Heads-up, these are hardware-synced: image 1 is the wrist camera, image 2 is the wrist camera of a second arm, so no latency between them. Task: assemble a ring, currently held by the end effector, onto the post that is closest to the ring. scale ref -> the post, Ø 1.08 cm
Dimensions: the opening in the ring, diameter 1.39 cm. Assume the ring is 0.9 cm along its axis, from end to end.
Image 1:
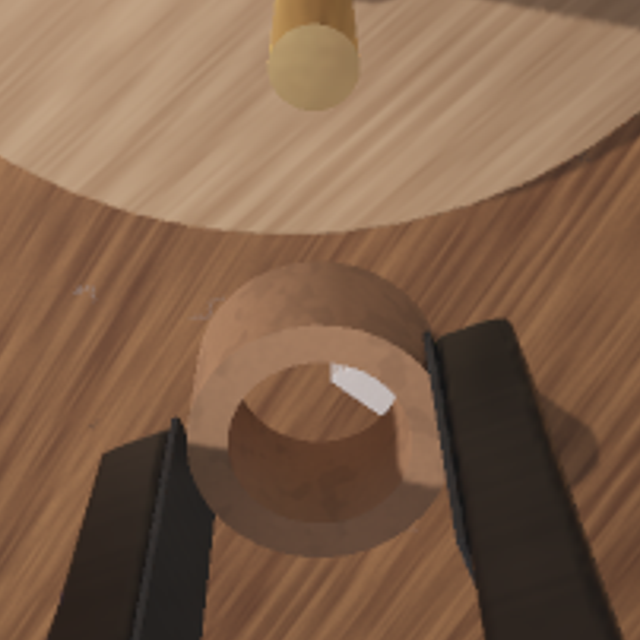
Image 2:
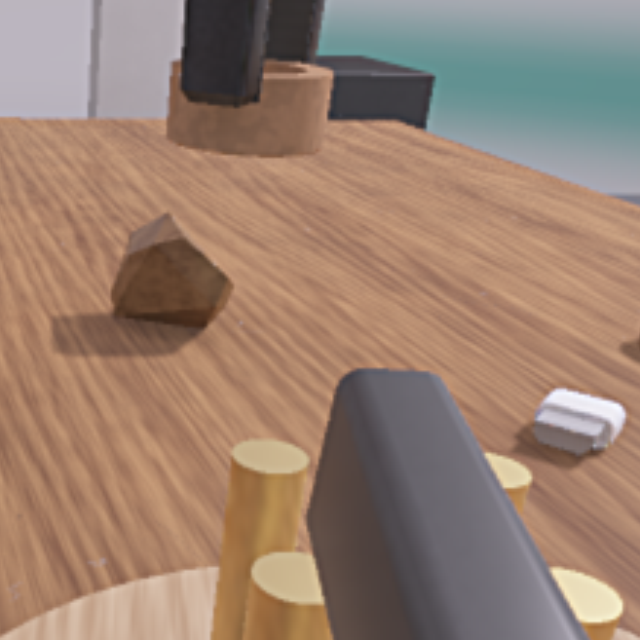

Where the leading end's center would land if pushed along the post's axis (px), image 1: (317, 149)
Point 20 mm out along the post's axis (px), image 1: (313, 142)
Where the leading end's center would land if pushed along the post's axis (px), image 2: (212, 432)
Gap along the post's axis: 42 mm
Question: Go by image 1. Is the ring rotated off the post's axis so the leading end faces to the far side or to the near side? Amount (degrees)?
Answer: 0°
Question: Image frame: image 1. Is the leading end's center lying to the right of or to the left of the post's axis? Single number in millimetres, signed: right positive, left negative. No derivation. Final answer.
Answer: 0
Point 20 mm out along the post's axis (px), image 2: (288, 321)
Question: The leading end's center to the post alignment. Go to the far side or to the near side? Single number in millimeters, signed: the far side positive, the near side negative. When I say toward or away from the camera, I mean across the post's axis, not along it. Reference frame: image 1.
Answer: -10
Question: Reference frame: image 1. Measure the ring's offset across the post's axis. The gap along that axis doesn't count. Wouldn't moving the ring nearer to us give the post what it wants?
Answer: Yes
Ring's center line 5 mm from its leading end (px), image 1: (319, 408)
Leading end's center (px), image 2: (243, 142)
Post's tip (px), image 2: (270, 456)
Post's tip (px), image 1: (314, 68)
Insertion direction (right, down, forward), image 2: [-0.04, 0.89, 0.45]
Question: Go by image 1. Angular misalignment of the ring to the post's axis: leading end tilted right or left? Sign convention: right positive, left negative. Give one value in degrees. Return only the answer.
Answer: 0
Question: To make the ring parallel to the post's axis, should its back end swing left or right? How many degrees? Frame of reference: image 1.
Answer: 0°
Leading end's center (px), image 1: (319, 368)
